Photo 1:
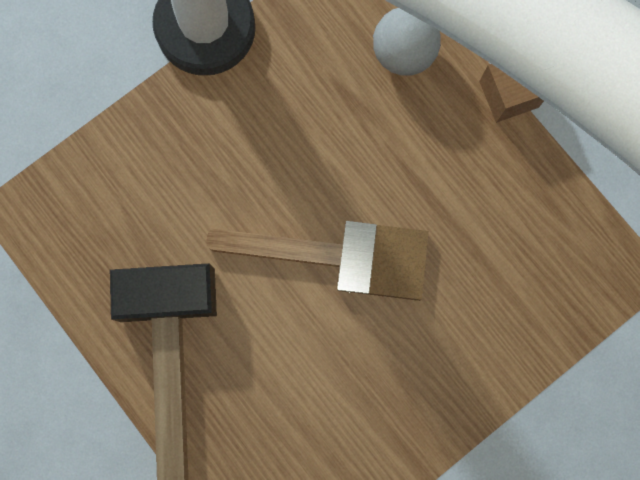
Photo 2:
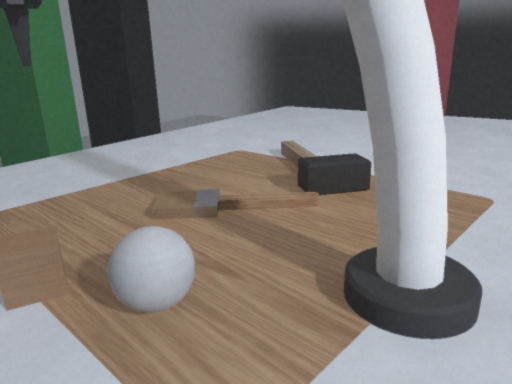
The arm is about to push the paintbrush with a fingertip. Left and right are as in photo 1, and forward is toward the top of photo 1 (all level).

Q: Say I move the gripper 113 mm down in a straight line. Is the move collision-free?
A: Yes.
